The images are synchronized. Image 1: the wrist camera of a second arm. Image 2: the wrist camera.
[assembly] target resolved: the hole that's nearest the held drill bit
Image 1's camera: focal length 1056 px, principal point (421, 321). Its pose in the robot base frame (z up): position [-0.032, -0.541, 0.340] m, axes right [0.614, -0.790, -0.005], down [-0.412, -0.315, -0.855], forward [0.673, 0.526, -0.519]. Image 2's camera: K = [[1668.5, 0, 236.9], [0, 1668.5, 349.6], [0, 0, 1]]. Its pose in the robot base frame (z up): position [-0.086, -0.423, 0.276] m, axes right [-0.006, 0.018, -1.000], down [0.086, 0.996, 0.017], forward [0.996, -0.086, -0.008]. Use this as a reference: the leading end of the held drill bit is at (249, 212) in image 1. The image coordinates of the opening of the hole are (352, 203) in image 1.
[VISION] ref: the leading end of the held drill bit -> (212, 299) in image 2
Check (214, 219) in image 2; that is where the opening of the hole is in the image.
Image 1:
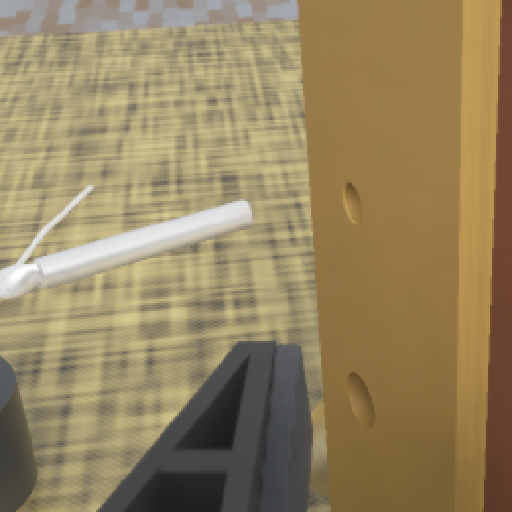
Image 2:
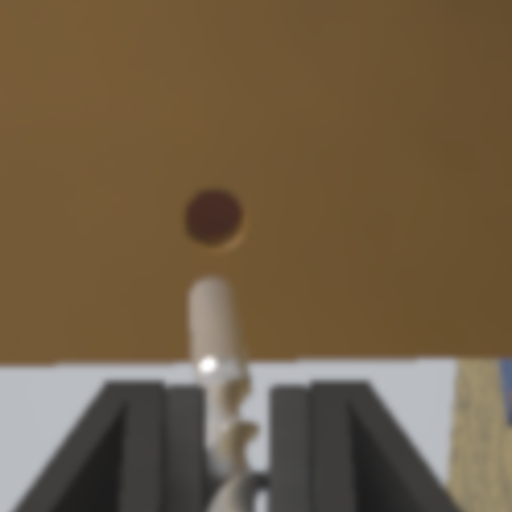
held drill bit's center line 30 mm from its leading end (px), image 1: (33, 276)
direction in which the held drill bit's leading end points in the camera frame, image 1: [0.83, -0.31, 0.46]
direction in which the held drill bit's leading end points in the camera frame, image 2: [-0.04, -0.24, 0.97]
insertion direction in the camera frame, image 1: [0.86, -0.27, 0.44]
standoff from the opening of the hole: 14.0 mm
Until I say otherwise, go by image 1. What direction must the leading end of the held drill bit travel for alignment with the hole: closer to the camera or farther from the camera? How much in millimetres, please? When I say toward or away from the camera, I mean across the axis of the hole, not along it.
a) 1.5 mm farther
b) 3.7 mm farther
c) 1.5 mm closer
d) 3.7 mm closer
d
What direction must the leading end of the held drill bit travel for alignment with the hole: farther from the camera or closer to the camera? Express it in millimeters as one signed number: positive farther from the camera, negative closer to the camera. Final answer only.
-3.7
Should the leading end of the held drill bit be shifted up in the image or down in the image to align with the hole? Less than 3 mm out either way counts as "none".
none
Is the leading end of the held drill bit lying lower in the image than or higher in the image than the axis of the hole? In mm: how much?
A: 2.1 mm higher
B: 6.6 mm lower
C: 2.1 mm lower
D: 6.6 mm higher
A
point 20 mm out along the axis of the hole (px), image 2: (214, 268)
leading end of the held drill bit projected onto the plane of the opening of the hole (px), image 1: (338, 191)
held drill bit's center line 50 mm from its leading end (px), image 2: (234, 476)
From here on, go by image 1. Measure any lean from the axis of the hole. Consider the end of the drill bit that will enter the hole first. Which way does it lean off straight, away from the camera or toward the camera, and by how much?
Away from the camera, 2°
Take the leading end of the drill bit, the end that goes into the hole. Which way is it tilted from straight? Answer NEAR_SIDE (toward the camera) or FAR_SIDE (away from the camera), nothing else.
FAR_SIDE
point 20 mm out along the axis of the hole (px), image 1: (220, 236)
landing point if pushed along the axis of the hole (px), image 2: (212, 263)
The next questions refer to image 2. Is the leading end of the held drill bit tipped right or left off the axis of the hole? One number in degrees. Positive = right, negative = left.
-2
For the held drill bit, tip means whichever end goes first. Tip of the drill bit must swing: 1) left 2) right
2
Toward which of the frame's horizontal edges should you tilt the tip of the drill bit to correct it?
Toward the top edge
